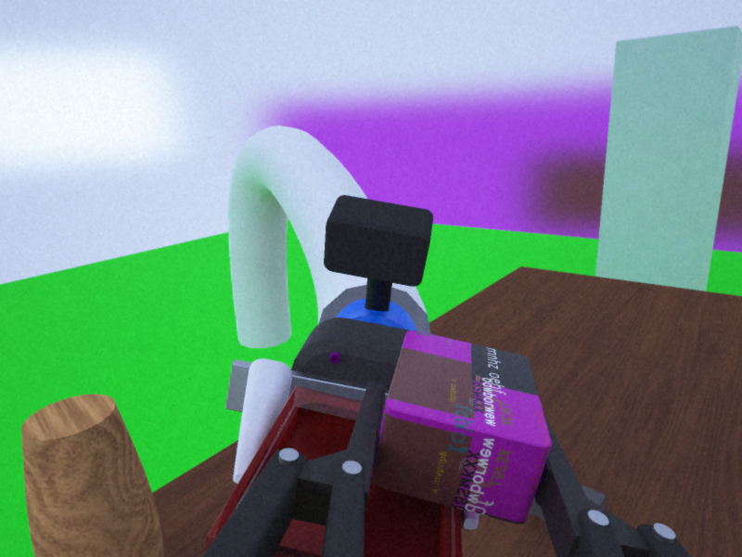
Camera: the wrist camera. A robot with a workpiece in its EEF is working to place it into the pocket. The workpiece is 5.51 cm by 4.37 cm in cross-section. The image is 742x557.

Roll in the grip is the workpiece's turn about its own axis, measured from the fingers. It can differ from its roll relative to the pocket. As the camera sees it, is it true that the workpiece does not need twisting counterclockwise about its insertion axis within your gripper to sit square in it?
No
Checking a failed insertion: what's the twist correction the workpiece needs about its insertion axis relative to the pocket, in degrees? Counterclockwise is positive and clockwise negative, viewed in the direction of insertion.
1.7°
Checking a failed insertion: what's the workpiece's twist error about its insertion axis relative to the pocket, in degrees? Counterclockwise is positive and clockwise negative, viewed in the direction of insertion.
-1.7°
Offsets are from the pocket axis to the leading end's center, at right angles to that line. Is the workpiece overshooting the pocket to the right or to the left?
right
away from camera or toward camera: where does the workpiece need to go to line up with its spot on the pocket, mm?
toward camera, 19.6 mm
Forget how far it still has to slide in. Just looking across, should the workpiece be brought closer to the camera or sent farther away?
closer
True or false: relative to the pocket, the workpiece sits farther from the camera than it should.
True
